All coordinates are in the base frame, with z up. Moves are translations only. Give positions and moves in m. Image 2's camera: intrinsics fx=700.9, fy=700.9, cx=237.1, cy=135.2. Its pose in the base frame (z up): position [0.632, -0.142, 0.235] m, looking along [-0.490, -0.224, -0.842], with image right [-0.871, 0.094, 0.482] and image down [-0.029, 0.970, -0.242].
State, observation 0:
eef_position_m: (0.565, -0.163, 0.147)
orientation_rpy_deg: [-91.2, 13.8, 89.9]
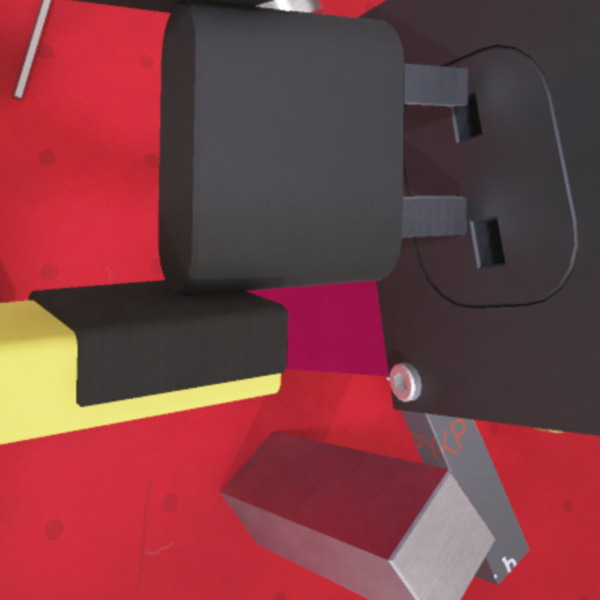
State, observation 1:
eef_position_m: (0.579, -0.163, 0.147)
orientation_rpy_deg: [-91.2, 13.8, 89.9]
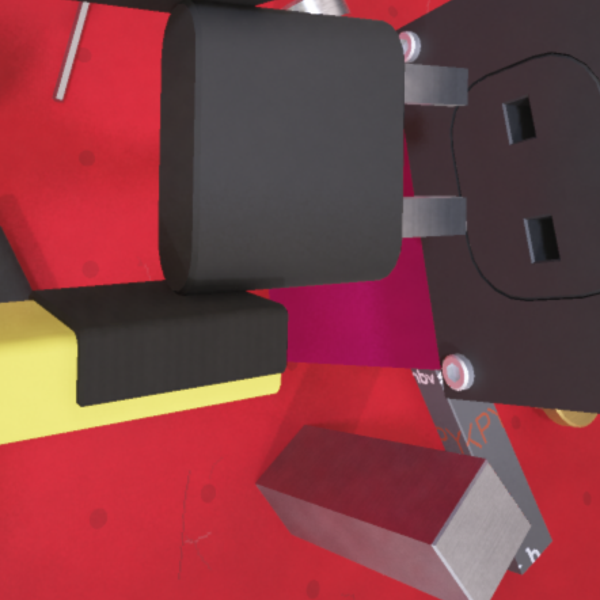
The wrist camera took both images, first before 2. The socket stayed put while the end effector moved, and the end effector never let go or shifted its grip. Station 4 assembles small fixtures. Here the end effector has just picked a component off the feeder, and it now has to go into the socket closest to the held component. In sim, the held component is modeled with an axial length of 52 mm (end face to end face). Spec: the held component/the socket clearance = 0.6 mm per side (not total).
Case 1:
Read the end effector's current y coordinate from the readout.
-0.163 m

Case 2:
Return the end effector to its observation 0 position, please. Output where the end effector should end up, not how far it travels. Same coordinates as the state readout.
(0.565, -0.163, 0.147)
